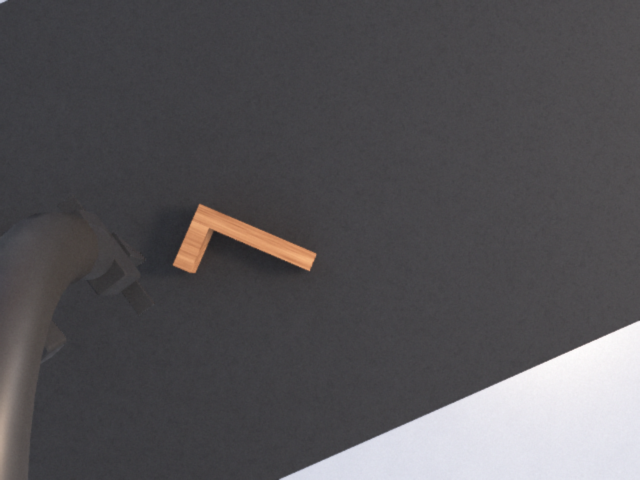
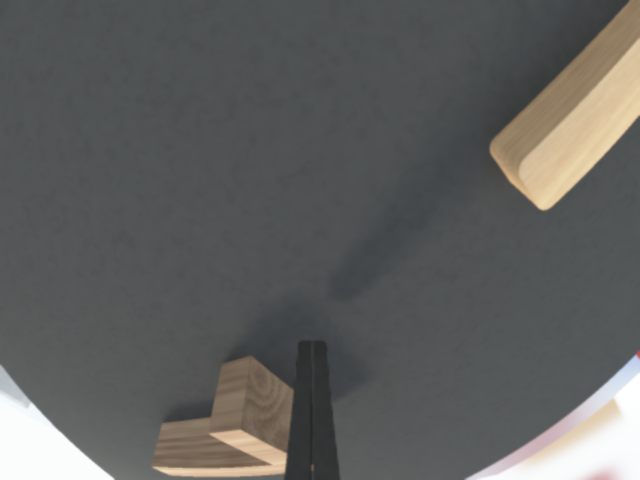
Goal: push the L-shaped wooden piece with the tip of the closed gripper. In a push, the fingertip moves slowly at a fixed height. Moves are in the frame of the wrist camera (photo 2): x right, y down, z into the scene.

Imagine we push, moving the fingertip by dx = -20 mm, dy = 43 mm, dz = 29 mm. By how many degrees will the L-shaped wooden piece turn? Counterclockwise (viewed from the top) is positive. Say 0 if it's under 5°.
0
